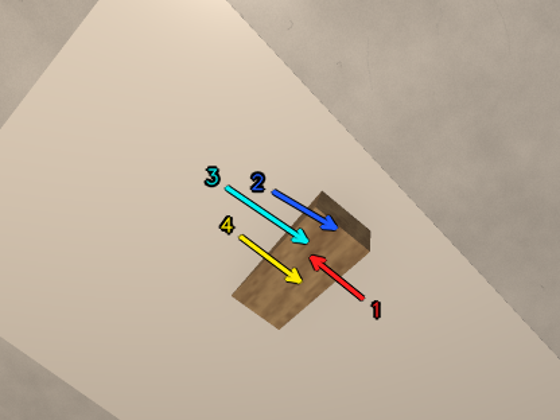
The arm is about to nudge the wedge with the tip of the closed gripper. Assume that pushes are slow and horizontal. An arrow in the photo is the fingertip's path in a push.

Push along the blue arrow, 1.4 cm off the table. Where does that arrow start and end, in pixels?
From (274, 192) to (334, 227)

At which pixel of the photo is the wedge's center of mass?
(309, 256)

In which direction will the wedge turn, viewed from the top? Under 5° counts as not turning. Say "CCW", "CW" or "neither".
CW
